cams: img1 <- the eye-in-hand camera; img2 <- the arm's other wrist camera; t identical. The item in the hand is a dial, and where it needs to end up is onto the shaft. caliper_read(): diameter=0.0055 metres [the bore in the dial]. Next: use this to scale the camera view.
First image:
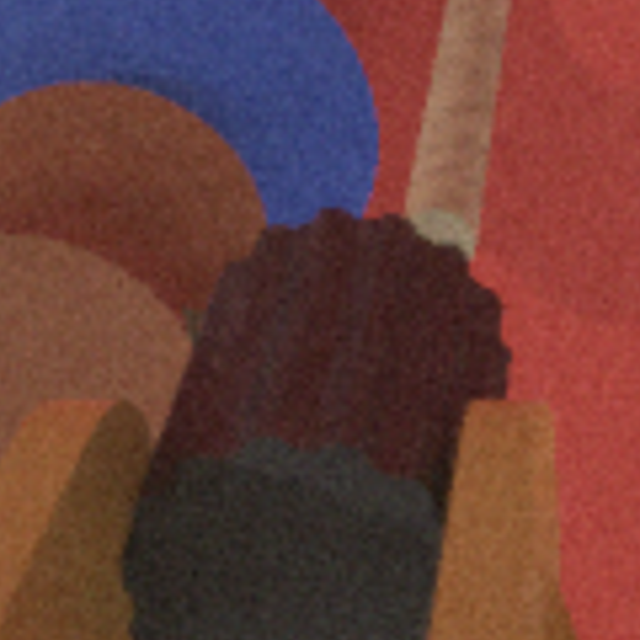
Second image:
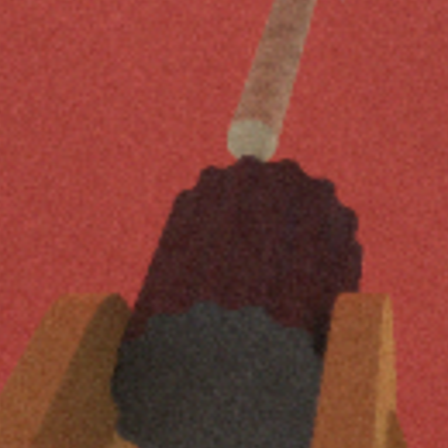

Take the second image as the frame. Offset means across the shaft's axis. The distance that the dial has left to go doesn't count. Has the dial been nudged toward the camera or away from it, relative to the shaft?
Away from it
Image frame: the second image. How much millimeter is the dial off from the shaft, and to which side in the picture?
4 mm to the right
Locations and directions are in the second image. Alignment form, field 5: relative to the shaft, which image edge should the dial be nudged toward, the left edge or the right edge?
Left edge
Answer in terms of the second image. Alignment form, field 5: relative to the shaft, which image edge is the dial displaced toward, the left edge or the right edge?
Right edge
